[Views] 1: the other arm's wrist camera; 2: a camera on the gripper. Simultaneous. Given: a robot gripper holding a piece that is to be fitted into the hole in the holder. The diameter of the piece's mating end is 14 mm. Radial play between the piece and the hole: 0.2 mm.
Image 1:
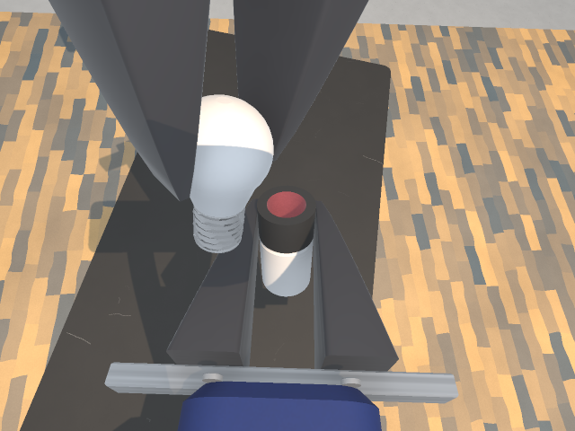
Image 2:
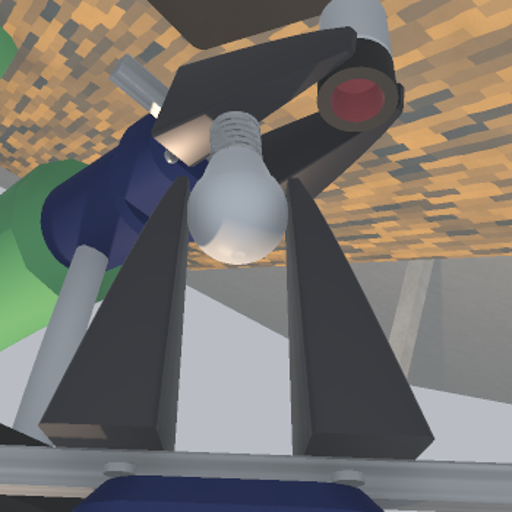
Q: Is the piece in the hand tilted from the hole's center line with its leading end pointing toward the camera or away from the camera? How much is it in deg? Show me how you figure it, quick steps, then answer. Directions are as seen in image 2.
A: Leading end at (235, 128)
30 mm back along its center line: (237, 215)
If it were straight, that would be at (219, 207)
The difference has a component of 7.6 px away from the camera
At about 2.9 px/mm, that's 7.6 / 2.9 = 2.6 mm
Its back end leans asin(2.6 / 30) = 5° that way, so its leading end points toward the camera
=> Toward, 5 degrees

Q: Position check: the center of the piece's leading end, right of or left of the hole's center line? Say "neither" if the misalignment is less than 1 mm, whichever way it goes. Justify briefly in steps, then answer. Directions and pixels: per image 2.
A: Leading end at (235, 128), hole at (357, 101)
Gap along the axis ≈ 10.6 mm
Pushed straight in, it lands at (239, 105)
Its miss has a component of 116.6 px left
Scale that way ≈ 3.6 px/mm
Offset = 116.6 / 3.6 = 32.4 mm
=> Left

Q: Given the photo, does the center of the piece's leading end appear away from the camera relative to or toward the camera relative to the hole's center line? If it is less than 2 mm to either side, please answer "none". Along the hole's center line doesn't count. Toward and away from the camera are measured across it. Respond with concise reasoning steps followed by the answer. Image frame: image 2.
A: Image 2: leading end at (235, 128), hole at (357, 101)
Image 1: leading end at (218, 236), hole at (286, 204)
Let g be the gap along the axis, d the offset away from image 2's camera, and s the offset to the right in image 2
s ≈ -32.4 mm
In image 2 it looks 4.5 mm out along the axis: 0.58 g + 0.8 d + 0.14 s = 4.5
In image 1 it looks -9.4 mm out along the axis: 0.74 g - 0.46 d + 0.48 s = -9.4
Solving: g = 10.6 mm, d = 3.6 mm
=> Away

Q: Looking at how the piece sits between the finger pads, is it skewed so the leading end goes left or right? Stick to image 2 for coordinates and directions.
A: Left
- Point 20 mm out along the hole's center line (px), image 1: (286, 158)
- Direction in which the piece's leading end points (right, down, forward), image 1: [-0.16, 0.75, 0.65]
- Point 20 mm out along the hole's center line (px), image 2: (359, 147)
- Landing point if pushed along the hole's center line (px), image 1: (222, 259)
